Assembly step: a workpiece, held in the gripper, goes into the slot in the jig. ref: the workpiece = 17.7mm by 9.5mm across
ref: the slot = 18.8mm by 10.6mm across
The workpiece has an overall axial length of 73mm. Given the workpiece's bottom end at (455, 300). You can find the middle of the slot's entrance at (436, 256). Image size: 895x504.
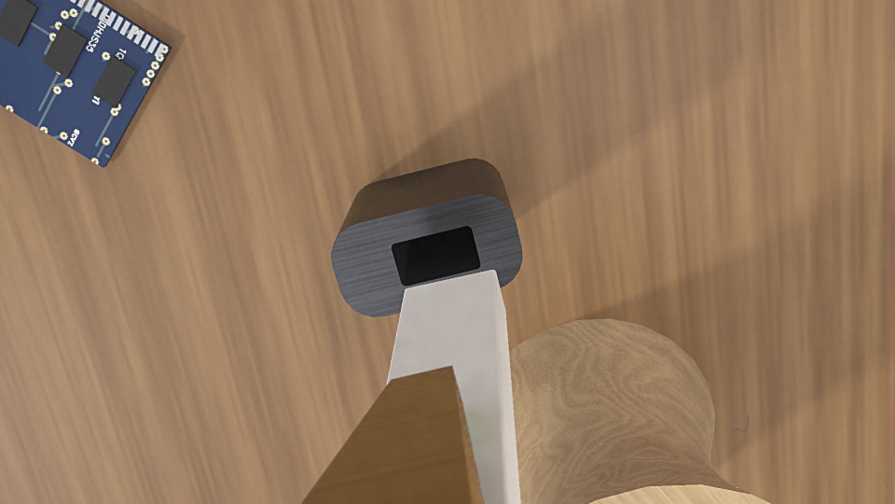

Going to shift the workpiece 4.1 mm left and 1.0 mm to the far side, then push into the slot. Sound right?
Not yet. Swing the workpiece's tail end 5° to the near side, pivoting on its tip. Then make that move, and slide it straight in.
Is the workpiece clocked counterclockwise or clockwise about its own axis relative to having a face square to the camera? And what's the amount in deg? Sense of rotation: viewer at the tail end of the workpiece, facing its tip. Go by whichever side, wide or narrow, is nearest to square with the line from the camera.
Counterclockwise, 17°
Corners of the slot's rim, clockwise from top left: (390, 244), (470, 224), (481, 268), (402, 287)
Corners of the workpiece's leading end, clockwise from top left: (407, 289), (493, 270), (503, 310), (419, 328)
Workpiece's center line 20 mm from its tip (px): (452, 352)
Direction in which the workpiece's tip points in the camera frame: [0.03, -0.38, 0.92]
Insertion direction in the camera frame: [0.00, -0.30, 0.95]
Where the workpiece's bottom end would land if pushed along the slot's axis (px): (454, 252)
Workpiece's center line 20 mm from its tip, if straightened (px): (456, 343)
